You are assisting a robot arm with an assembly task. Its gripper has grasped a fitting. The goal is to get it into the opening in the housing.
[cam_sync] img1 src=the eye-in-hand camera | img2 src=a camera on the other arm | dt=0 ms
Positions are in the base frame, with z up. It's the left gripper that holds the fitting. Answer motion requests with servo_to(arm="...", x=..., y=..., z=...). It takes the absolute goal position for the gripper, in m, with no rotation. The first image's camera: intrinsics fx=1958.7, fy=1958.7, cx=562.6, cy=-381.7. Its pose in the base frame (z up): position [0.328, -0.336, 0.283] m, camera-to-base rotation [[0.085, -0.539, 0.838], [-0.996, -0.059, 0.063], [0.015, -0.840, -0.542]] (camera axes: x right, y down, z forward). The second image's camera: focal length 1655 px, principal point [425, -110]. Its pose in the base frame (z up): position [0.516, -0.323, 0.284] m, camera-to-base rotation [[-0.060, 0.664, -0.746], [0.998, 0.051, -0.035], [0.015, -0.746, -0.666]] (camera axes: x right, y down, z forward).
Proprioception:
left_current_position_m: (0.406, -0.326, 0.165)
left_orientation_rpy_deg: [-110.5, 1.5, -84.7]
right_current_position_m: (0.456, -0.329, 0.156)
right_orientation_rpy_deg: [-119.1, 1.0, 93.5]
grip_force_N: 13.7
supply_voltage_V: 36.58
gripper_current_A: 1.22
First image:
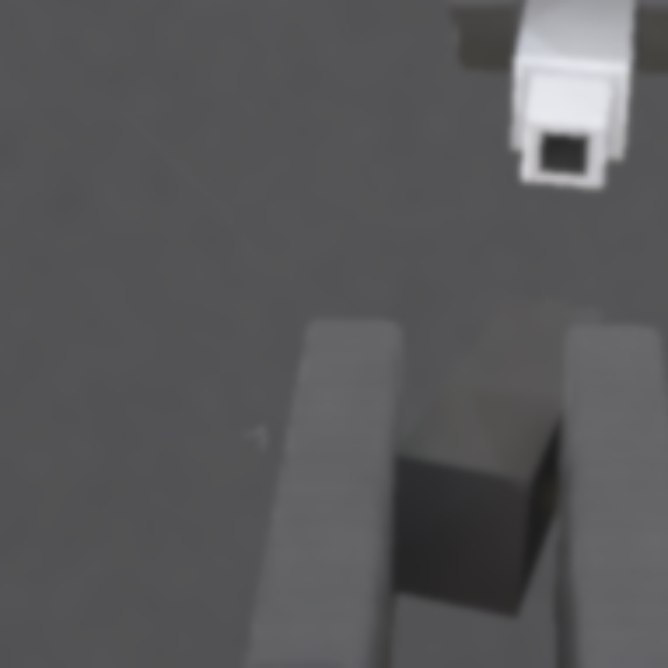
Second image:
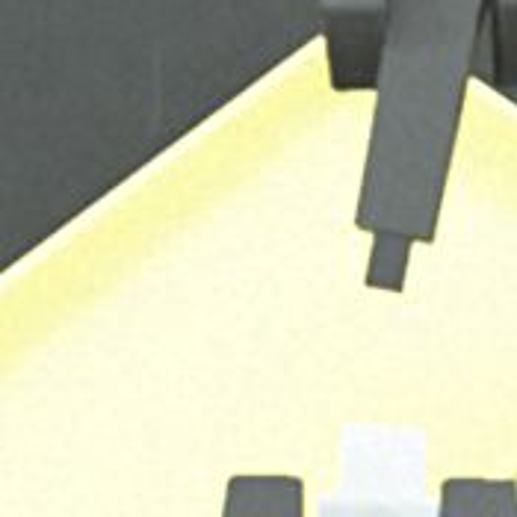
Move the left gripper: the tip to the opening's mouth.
servo_to(arm="left", x=0.422, y=-0.324, z=0.167)

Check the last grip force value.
13.7 N

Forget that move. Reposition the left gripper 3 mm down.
servo_to(arm="left", x=0.406, y=-0.326, z=0.162)
